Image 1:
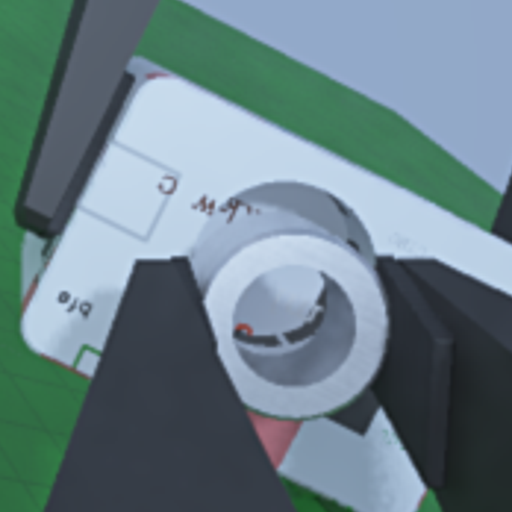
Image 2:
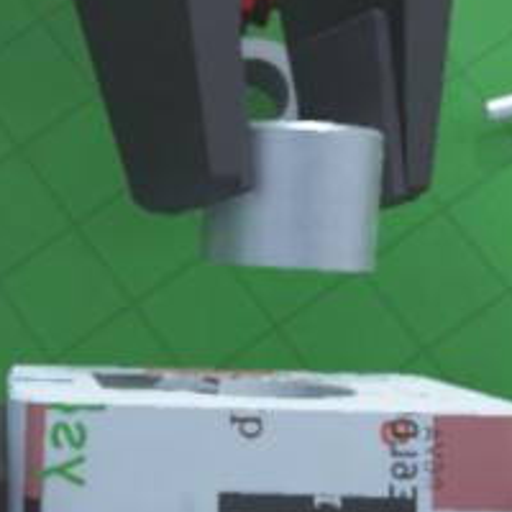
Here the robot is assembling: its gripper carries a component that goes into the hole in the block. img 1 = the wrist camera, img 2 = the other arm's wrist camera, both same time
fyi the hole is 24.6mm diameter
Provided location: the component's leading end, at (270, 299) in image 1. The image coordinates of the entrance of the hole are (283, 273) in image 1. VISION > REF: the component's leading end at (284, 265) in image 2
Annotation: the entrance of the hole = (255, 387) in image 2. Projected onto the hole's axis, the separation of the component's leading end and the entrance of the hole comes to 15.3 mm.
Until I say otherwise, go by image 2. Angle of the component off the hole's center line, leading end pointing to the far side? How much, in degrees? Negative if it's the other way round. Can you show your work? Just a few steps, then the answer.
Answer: If it were straight, the component would be seen about 90° from end-on
It's seen about 89° from end-on
Its tail end leans 90 - 89 = 1° to the near side, so its leading end points to the far side
=> +1
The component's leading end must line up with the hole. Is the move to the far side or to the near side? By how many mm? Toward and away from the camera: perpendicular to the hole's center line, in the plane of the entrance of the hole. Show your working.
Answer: Image 2: leading end at (284, 265), hole at (255, 387)
Image 1: leading end at (270, 299), hole at (283, 273)
Let g be the gap along the axis, d the offset away from image 2's camera, and s the offset to the right in image 2
s ≈ 3.3 mm
In image 2 it looks 15.5 mm out along the axis: 1.0 g + 0.09 d = 15.5
In image 1 it looks -3.3 mm across the axis (right is positive): -0.99 d - 0.16 s = -3.3
Solving: g = 15.2 mm, d = 2.8 mm
=> Near side, 2.8 mm
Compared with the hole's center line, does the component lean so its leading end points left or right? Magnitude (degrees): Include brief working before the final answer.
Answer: Leading end at (284, 265)
10 mm back along its center line: (290, 185)
If it were straight, that would be at (286, 185)
The difference has a component of 3.6 px right
At about 8.23 px/mm, that's 3.6 / 8.23 = 0.4 mm
Its tail end leans asin(0.4 / 10) = 2° that way, so its leading end points left
=> Left, 2°
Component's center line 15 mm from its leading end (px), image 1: (290, 322)
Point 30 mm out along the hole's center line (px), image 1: (331, 326)
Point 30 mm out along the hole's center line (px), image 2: (260, 146)
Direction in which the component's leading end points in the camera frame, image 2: [-0.06, 1.00, 0.03]
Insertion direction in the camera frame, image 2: [-0.02, 1.00, 0.00]
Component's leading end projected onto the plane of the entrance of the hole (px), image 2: (282, 386)
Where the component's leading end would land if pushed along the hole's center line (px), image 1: (250, 274)
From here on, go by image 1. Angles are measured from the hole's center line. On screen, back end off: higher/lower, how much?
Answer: Higher, 3°
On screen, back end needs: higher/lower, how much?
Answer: Lower, 3°
